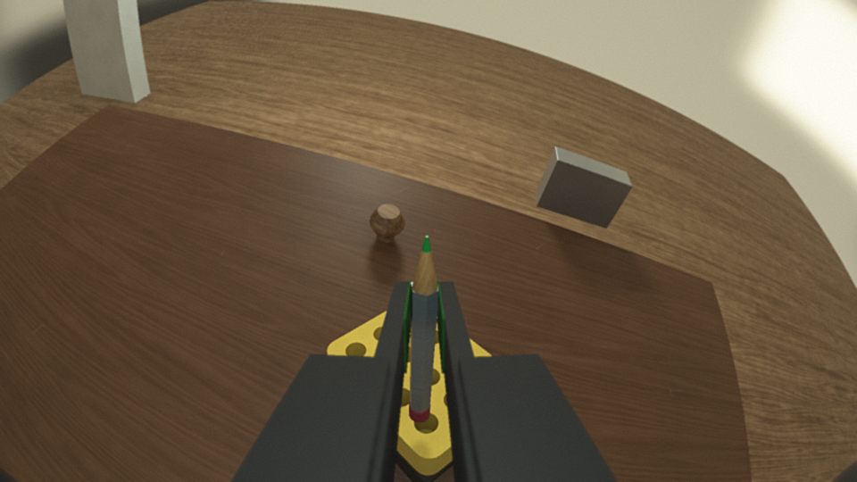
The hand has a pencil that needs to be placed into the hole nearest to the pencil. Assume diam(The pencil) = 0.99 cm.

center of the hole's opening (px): (426, 422)
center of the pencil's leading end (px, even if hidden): (419, 415)
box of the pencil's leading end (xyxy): [410, 408, 427, 421]
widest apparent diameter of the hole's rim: 25 px
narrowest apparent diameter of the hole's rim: 21 px
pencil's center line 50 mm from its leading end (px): (422, 345)
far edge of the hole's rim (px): (426, 412)
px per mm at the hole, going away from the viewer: 1.7
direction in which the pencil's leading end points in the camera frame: [-0.03, 0.85, 0.53]
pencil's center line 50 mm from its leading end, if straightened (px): (420, 352)
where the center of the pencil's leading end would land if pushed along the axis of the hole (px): (419, 424)

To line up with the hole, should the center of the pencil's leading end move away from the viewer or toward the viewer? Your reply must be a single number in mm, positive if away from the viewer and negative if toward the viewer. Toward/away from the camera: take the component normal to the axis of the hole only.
1.0

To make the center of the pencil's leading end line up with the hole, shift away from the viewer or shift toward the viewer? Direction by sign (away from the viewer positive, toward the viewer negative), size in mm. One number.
1.0

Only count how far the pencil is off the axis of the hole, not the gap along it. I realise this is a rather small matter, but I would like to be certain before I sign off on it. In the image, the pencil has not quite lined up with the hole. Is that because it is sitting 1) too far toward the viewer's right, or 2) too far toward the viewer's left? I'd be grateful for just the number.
2

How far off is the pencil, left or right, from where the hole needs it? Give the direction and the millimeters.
3.4 mm left

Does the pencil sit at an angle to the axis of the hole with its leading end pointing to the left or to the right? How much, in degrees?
left, 1 degree

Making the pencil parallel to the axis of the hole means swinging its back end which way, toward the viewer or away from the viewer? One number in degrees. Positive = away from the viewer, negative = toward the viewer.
-4

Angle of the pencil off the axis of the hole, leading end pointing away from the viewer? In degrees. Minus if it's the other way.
-4
